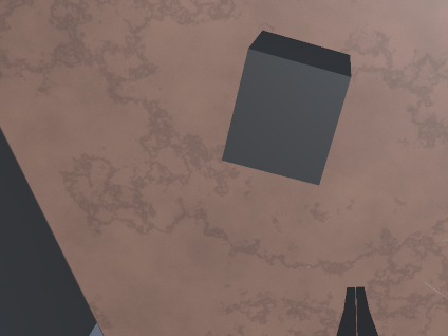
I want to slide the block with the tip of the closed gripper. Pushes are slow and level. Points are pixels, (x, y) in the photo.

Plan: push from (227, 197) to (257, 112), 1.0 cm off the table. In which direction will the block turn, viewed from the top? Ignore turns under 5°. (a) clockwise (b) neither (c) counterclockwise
a
